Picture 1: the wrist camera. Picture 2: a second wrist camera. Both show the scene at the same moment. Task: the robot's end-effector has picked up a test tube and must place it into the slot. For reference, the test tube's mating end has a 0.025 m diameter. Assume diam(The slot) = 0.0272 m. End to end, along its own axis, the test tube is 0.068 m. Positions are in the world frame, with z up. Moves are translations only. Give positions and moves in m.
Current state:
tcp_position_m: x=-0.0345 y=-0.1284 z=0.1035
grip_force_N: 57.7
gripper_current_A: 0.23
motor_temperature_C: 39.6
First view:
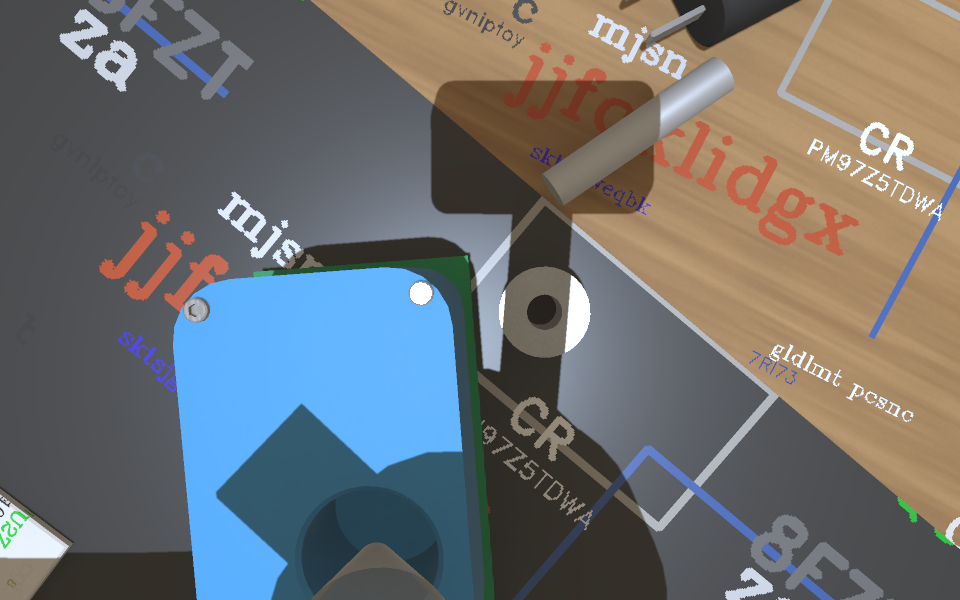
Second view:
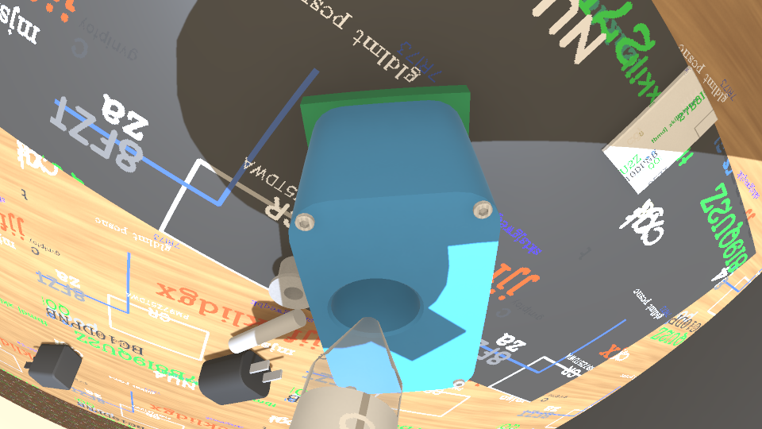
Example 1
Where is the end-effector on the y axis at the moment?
-0.1284
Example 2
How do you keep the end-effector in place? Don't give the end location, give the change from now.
x=0.0000 y=0.0000 z=0.0000
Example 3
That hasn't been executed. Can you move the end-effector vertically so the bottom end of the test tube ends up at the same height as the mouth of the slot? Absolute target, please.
x=-0.0345 y=-0.1284 z=0.0999
